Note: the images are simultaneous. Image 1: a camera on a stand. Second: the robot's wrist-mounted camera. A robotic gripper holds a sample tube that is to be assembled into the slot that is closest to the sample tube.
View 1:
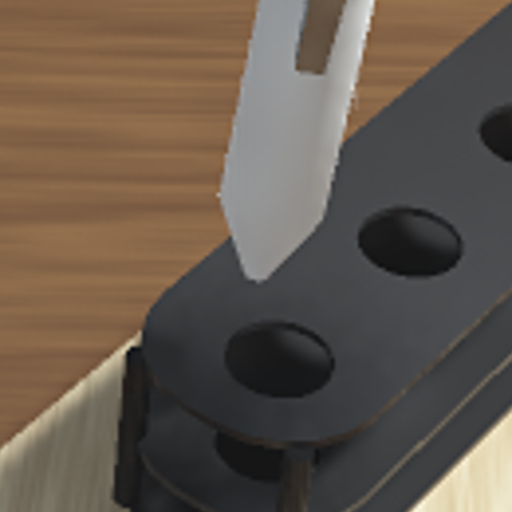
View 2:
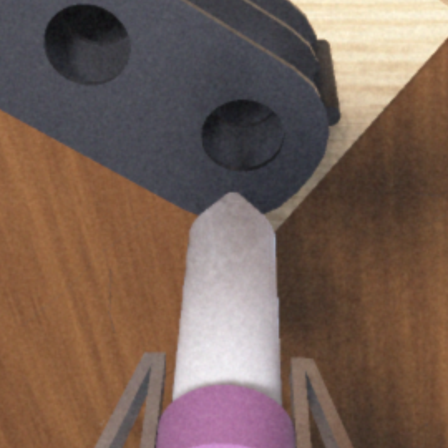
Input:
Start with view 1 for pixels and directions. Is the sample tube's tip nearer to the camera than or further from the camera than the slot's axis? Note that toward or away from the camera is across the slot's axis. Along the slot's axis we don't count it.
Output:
Further
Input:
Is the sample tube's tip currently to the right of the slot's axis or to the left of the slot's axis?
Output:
Left
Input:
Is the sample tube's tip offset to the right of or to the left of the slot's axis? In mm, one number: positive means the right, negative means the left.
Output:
-5.6
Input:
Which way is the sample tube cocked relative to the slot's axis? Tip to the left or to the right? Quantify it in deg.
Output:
4 degrees left
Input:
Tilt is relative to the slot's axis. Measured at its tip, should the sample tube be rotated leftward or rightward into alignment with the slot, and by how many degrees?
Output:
Rightward, 4°
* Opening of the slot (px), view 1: (279, 359)
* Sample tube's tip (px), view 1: (256, 271)
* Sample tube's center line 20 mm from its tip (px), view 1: (276, 181)
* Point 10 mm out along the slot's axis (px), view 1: (284, 315)
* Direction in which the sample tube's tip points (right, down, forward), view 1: [-0.10, 0.79, 0.60]
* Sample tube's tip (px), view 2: (232, 200)
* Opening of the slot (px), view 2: (242, 136)
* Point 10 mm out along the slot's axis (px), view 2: (242, 160)
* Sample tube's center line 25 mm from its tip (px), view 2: (230, 267)
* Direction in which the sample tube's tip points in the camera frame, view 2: [0.08, -0.57, 0.82]
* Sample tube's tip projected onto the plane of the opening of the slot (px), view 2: (233, 157)
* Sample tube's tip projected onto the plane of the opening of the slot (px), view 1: (247, 348)
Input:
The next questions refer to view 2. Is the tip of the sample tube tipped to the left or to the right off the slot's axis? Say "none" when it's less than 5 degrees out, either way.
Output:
none
